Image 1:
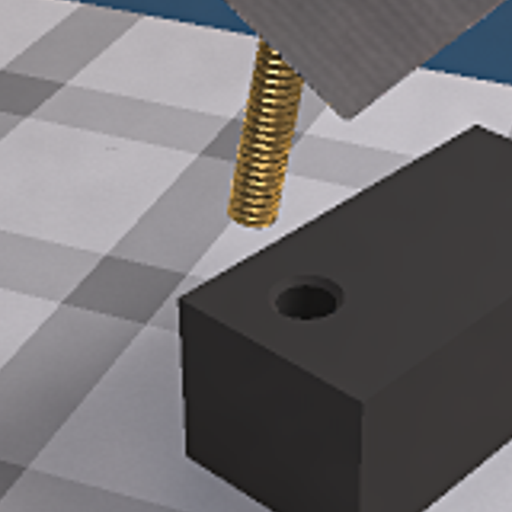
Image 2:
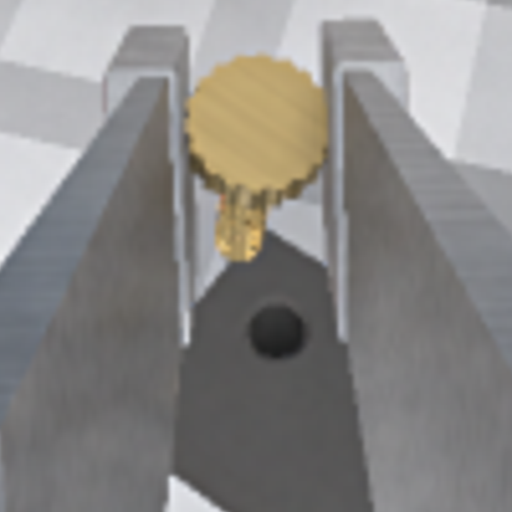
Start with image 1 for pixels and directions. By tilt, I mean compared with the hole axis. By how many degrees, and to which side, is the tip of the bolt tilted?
10° to the left

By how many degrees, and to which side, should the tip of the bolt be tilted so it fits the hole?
10° to the right

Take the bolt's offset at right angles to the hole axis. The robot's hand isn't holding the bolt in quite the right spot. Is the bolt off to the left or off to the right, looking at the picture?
It's off to the left.

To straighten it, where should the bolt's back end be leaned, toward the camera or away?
It should be leaned toward the camera.

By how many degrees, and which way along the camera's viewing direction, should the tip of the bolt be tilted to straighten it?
3° away from the camera

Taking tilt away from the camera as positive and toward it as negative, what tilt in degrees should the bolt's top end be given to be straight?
-3°

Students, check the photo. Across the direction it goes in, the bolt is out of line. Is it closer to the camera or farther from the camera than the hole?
Closer
